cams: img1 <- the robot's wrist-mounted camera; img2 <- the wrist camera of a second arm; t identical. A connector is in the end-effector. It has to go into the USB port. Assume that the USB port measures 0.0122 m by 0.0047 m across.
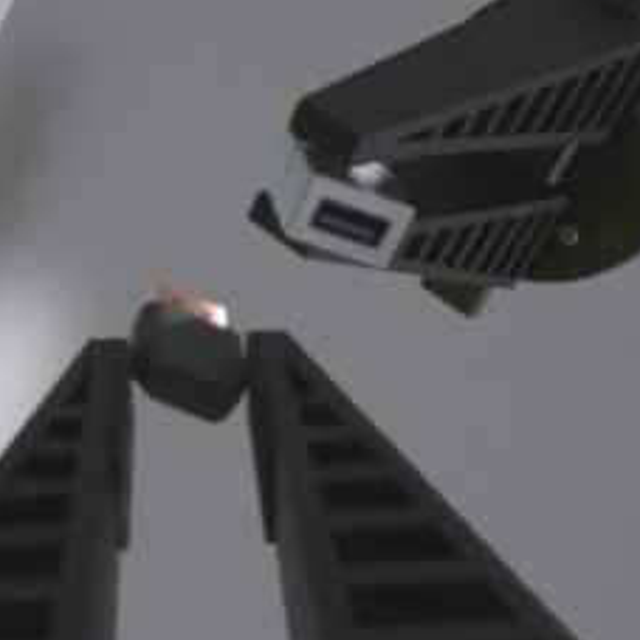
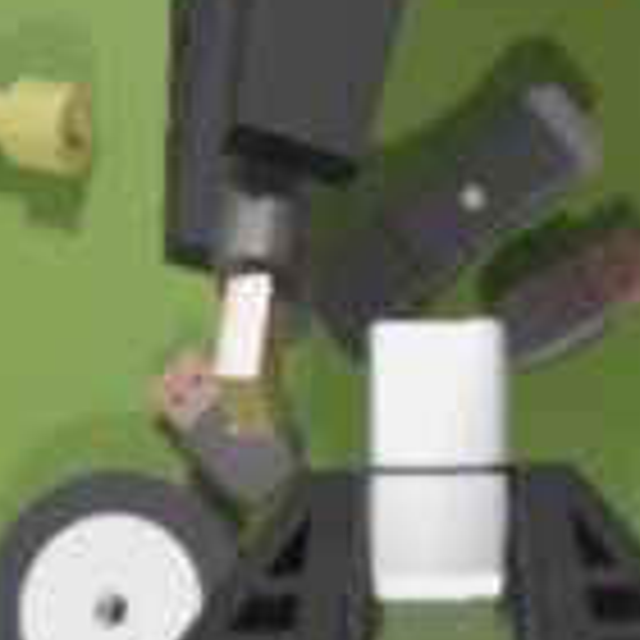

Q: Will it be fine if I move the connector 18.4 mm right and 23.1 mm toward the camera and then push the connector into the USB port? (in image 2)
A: No. Swing the connector's back end 5° left and 6° toward the camera, pivoting on its tip. Turn it 3° counterclockwise, as seen from its back end. Then make that move, and push it straight in.
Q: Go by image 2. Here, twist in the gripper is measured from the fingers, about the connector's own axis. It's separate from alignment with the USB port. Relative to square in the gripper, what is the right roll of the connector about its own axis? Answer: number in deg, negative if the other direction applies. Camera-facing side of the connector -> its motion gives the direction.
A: -27
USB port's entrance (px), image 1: (350, 223)
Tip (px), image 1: (185, 306)
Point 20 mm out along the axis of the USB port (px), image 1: (379, 281)
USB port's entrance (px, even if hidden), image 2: (440, 366)
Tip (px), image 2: (244, 407)
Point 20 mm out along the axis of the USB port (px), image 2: (439, 167)
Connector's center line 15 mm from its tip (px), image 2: (263, 282)
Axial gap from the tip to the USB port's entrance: 5.5 mm
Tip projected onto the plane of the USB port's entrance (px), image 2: (243, 458)
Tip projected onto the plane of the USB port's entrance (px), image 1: (182, 290)
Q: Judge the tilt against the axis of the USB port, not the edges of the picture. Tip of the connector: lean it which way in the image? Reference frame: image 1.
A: Left
